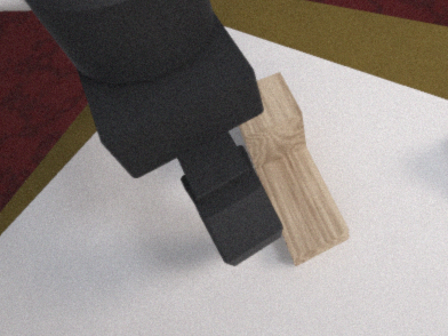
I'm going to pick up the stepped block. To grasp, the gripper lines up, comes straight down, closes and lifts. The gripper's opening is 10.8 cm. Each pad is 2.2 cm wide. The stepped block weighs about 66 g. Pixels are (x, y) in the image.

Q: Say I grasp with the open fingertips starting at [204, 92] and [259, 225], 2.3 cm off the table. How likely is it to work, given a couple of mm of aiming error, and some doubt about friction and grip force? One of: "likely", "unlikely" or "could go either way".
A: could go either way
